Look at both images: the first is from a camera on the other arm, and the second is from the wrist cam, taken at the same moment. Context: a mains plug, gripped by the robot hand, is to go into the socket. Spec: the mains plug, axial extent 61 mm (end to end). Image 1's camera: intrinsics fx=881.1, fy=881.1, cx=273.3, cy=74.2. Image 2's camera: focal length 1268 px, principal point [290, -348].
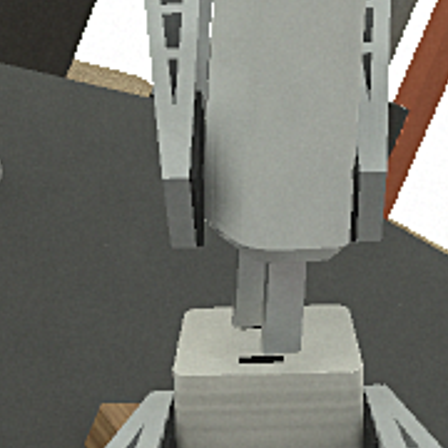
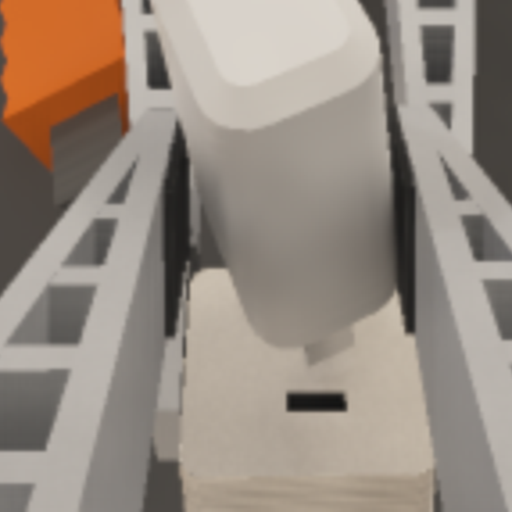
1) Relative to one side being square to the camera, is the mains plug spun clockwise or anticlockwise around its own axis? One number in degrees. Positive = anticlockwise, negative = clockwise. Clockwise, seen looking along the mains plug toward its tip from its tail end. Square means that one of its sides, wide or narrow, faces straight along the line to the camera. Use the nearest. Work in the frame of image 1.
+23.7
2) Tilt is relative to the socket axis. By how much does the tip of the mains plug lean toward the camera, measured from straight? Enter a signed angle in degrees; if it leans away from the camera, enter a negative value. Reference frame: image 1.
4.9°
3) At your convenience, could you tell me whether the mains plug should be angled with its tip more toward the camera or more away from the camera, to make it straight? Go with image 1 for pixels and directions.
Away
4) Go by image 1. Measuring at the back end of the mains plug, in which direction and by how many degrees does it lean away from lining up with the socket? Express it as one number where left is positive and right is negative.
-4.9°
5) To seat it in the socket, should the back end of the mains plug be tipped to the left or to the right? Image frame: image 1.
left
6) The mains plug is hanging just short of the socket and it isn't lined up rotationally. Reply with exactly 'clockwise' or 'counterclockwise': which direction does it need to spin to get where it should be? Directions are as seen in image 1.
clockwise
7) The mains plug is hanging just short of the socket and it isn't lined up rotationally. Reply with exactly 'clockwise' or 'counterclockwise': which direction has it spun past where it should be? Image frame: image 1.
counterclockwise
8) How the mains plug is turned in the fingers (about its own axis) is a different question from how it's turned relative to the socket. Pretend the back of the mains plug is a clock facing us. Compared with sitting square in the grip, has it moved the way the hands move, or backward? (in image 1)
It has moved backward, 22.2°.
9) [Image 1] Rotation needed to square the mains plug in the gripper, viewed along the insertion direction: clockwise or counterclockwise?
Clockwise
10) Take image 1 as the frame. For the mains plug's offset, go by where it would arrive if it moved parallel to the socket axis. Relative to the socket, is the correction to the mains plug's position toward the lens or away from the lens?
Away from the lens
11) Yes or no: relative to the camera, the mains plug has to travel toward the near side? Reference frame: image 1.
No
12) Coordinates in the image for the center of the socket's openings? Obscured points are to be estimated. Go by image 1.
[260, 342]
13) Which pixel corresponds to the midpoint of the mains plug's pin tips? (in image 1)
[264, 339]
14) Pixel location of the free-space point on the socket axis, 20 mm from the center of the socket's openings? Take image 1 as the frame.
[258, 226]
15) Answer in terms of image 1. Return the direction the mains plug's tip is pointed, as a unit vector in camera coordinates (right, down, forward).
[-0.06, 1.00, 0.06]
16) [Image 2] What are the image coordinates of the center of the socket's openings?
[315, 349]
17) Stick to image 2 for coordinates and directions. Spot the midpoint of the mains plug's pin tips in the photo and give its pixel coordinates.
[308, 305]
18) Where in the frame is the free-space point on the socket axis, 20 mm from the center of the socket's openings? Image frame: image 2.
[314, 249]
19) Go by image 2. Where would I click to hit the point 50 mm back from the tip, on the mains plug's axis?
[265, 56]
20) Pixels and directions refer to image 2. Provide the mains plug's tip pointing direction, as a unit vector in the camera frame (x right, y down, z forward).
[0.10, 0.81, 0.58]
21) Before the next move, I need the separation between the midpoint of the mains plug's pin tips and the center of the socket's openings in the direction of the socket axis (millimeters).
2 mm
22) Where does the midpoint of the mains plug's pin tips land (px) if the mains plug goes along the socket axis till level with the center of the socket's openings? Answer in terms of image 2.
[309, 317]
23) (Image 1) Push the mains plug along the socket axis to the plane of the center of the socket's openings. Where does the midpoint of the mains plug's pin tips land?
[265, 353]
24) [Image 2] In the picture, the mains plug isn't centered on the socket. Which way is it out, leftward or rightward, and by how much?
Leftward, 1 mm
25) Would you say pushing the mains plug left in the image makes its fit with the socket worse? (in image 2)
Yes
